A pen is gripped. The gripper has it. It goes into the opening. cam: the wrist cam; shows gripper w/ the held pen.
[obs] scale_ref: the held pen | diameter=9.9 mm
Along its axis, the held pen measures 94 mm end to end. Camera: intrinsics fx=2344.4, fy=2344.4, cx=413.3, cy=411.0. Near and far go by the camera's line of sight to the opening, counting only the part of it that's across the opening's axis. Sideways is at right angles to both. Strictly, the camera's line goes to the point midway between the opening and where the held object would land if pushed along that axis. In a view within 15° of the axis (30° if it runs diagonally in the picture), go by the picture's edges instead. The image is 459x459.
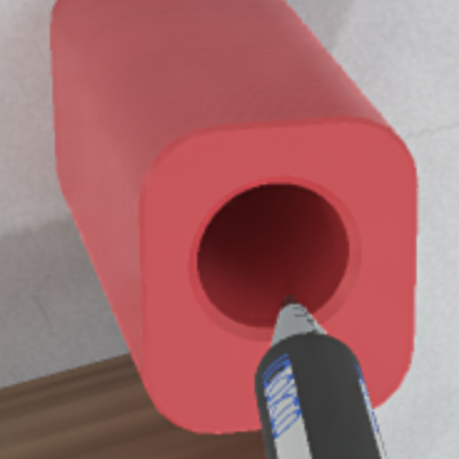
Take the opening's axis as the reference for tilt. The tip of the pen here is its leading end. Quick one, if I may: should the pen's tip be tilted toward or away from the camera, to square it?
Toward

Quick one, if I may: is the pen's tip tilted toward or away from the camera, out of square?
Away

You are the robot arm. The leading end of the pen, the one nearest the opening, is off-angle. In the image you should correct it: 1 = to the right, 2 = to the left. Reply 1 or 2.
2

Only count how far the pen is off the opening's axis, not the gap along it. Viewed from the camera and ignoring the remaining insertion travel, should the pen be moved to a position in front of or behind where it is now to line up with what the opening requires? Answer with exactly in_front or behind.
behind

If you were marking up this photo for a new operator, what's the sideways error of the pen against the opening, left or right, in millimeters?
Left, 0.9 mm

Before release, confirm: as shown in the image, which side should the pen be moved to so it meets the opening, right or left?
Right

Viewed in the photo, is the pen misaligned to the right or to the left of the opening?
Left
